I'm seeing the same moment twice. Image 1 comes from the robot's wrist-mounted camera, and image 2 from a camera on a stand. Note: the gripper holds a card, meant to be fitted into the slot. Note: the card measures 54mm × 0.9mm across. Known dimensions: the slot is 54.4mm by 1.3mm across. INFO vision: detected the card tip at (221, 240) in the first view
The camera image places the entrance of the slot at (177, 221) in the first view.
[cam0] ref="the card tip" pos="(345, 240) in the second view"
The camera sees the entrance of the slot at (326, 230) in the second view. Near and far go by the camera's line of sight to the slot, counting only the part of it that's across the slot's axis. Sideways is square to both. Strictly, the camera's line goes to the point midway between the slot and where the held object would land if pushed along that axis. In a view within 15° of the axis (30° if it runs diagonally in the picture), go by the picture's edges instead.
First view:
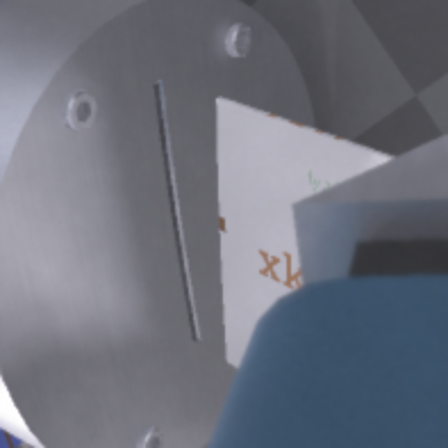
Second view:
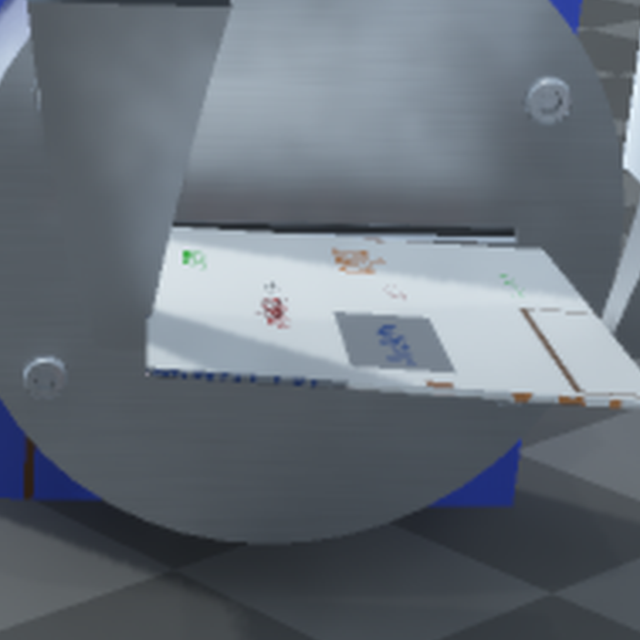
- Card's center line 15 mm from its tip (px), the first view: (283, 270)
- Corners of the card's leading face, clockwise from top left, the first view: (215, 105), (219, 104), (229, 353), (225, 355)
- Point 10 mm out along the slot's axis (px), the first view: (217, 232)
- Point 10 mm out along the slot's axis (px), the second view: (336, 252)
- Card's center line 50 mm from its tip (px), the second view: (375, 316)
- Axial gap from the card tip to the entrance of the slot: 13 mm
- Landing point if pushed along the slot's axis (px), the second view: (331, 212)
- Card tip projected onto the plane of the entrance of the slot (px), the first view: (167, 225)
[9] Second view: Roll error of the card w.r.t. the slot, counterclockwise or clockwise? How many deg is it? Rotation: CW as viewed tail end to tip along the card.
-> Clockwise, 1.5 degrees
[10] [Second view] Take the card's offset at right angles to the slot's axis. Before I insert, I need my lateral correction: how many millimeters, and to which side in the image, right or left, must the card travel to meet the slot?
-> 2 mm, left
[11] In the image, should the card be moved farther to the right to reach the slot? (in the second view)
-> No
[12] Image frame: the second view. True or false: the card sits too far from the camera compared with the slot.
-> False
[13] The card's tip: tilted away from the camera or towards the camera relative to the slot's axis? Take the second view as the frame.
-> Away
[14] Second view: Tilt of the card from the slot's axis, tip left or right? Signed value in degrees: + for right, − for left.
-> 1.0
